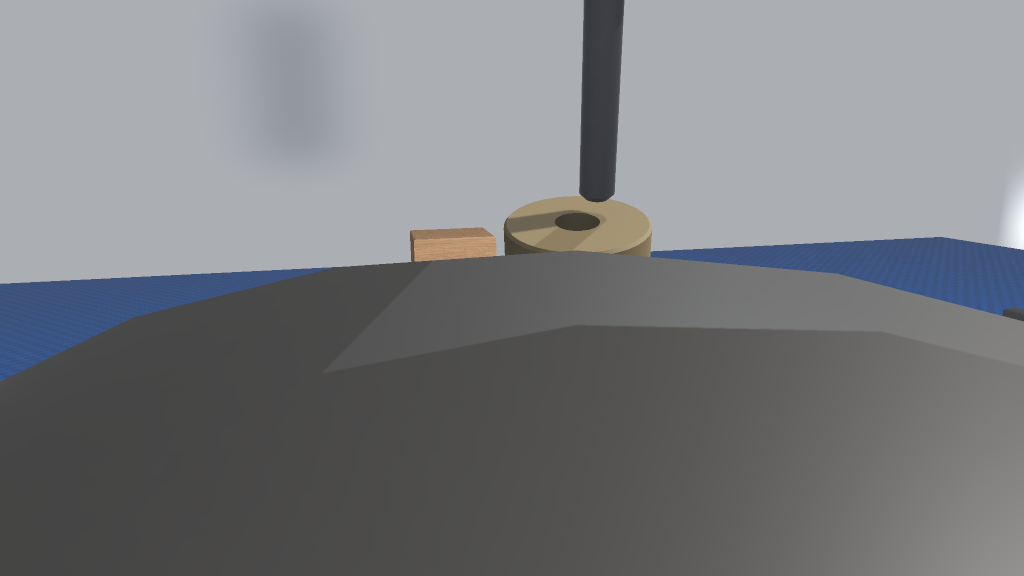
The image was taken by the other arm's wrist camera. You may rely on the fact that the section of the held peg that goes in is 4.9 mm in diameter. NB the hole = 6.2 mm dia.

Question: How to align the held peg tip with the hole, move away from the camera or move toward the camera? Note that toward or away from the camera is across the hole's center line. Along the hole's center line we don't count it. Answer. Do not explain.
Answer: Toward
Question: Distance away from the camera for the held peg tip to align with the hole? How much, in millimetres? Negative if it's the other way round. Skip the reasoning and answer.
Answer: -3.1
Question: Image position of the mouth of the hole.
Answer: (577, 221)
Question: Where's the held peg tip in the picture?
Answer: (596, 198)
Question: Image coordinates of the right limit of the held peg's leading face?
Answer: (608, 198)
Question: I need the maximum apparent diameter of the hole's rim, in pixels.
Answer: 45 px
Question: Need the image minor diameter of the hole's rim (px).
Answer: 18 px
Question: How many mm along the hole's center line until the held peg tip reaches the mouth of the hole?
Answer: 2.2 mm
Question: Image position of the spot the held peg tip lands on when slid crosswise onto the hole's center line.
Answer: (577, 206)
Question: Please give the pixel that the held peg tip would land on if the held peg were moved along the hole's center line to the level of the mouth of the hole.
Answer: (596, 213)
